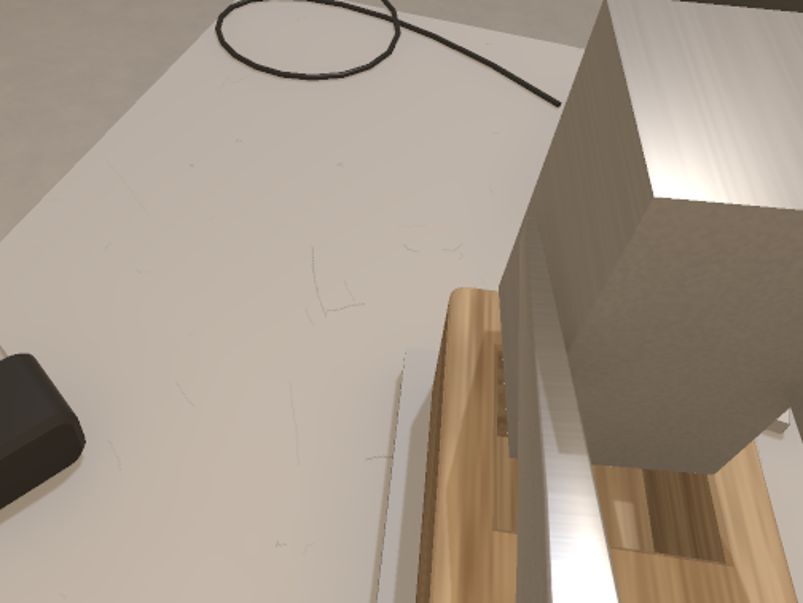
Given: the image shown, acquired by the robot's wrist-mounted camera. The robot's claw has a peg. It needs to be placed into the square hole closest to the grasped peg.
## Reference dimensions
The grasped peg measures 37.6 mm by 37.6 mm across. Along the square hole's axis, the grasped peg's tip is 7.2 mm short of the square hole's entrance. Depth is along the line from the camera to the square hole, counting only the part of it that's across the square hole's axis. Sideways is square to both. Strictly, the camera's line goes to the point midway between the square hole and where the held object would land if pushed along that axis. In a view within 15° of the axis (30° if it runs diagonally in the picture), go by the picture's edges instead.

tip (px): (598, 373)
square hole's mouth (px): (601, 443)
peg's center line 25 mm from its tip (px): (642, 304)
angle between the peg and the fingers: 82.6 deg
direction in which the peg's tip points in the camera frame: [-0.07, 0.62, 0.78]
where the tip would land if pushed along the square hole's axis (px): (588, 394)
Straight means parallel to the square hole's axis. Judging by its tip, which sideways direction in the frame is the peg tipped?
Left
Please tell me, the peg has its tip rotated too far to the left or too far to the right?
Too far to the left.
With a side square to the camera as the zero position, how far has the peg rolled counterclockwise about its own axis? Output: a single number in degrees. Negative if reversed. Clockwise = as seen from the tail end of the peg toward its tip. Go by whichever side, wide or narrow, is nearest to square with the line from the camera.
34.2
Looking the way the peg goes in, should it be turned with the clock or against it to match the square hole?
With it
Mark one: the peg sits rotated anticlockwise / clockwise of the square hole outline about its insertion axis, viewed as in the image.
anticlockwise
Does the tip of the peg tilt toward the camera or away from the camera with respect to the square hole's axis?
away
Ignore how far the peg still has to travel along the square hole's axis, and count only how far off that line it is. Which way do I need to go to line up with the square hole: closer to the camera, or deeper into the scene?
Closer to the camera.
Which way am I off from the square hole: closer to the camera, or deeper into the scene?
Deeper into the scene.
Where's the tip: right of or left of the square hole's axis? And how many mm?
left, 6 mm
